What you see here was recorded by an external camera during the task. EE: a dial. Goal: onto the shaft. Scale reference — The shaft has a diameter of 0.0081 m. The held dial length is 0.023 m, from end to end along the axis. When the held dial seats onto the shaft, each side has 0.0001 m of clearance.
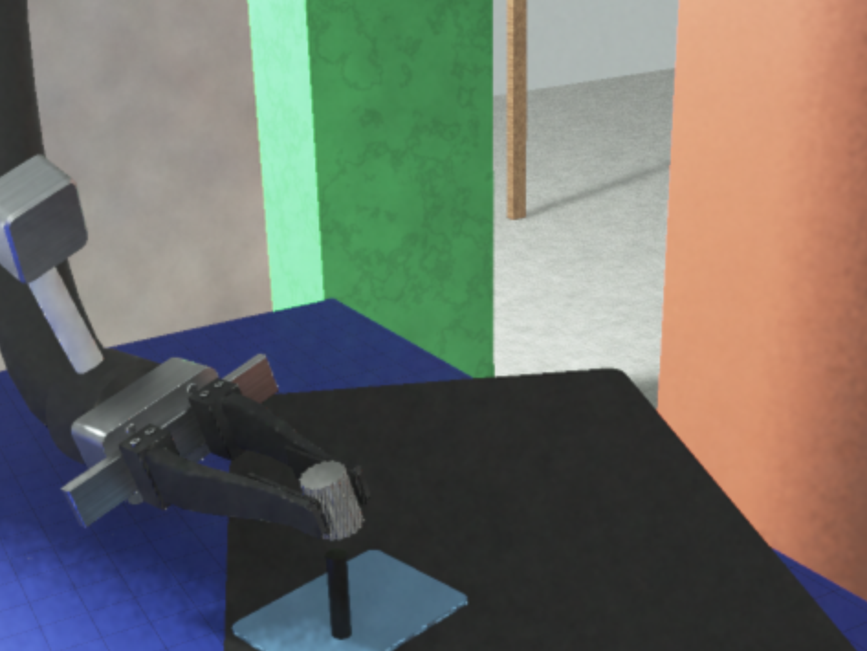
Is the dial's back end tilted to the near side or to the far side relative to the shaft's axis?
Near side

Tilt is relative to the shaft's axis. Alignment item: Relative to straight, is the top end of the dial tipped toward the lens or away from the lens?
The top end is tipped 5° toward the lens.
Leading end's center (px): [341, 525]
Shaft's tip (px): [336, 554]
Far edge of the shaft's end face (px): [336, 548]
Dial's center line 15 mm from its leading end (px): [329, 493]
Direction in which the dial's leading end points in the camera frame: [0.31, 0.85, 0.42]
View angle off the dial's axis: 56 deg
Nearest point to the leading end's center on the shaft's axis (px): [334, 525]
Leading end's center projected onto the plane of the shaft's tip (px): [343, 554]
